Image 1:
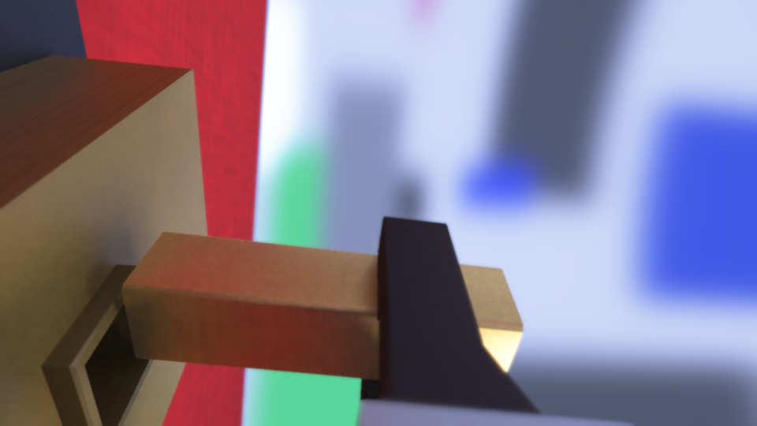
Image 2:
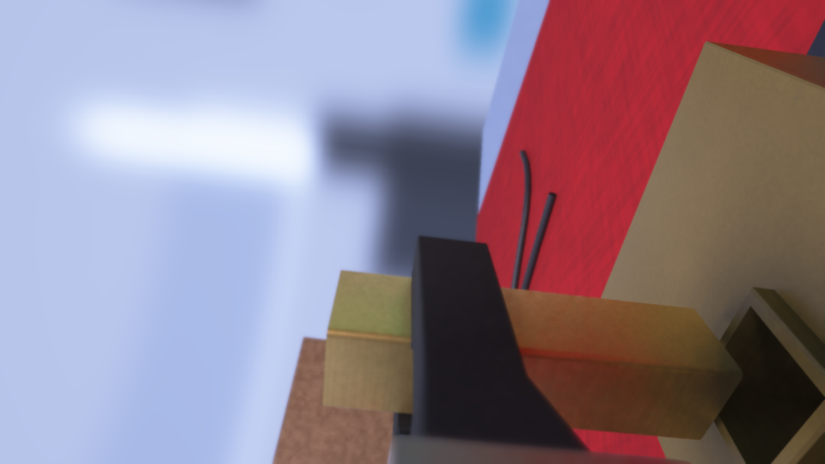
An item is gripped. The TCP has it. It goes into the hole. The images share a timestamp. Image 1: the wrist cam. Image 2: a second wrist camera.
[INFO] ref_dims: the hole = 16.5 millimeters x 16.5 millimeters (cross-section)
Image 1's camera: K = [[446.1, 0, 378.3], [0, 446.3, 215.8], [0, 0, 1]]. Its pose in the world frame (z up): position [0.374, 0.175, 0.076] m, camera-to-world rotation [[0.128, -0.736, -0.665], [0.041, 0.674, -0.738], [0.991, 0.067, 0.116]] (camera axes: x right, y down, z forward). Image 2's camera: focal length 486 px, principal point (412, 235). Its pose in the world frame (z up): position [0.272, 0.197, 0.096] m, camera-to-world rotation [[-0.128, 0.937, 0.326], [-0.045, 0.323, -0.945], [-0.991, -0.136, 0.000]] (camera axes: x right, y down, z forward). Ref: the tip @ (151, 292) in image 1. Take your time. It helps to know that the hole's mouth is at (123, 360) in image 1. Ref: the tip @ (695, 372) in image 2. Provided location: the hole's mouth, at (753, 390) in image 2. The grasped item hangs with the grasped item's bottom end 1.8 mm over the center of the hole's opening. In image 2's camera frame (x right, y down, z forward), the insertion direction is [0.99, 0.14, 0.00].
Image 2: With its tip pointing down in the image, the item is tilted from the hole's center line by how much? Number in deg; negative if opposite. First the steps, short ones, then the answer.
Tip at (695, 372)
50 mm back along its center line: (382, 340)
If it were straight, that would be at (384, 329)
The difference has a component of 11.3 px down in the image
At about 6.56 px/mm, that's 11.3 / 6.56 = 1.7 mm
Its back end leans asin(1.7 / 50) = 2° that way, so its tip points up in the image
Answer: -2
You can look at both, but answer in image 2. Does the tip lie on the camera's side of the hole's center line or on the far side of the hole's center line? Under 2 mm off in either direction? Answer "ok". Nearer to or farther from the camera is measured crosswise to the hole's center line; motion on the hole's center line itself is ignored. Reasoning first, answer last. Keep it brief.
Image 2: tip at (695, 372), hole at (753, 390)
Image 1: tip at (151, 292), hole at (123, 360)
Let g be the gap along the axis, d the offset away from image 2's camera, and s the offset downward in image 2
s ≈ -1.5 mm
In image 2 it looks 7.6 mm out along the axis: 0.81 g + 0.58 d + 0.01 s = 7.6
In image 1 it looks -10.5 mm across the axis (down is positive): -1.0 d + 0.03 s = -10.5
Solving: g = 1.9 mm, d = 10.5 mm
Answer: Far side
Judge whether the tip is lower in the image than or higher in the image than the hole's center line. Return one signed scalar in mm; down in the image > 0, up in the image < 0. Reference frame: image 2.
-1.5
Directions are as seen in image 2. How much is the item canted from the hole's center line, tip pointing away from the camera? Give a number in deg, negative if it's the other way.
3
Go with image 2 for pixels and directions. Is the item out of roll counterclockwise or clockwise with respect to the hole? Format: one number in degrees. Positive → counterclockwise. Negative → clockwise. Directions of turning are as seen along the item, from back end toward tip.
1
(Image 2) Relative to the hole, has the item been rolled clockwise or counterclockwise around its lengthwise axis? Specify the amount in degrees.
1 degree counterclockwise
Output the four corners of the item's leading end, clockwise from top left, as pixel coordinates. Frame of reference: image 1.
(165, 228), (174, 297), (136, 361), (120, 286)
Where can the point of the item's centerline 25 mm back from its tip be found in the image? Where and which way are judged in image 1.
(306, 308)
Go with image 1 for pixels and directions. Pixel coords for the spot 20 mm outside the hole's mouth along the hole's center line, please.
(258, 364)
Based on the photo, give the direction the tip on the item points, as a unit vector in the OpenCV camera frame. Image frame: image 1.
[-0.99, -0.11, -0.07]
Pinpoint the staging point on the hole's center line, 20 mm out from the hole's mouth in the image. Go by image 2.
(609, 370)
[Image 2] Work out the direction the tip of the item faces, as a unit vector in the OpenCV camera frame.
[0.99, 0.11, 0.07]
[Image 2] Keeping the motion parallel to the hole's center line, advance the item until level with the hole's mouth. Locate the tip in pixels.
(706, 373)
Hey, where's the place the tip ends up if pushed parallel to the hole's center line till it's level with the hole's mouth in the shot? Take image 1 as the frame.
(139, 292)
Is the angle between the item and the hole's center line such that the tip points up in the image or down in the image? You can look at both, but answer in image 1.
Up
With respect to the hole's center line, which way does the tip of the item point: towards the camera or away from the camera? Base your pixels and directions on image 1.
Away
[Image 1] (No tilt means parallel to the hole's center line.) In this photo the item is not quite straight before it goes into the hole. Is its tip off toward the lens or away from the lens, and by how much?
Away from the lens, 2°
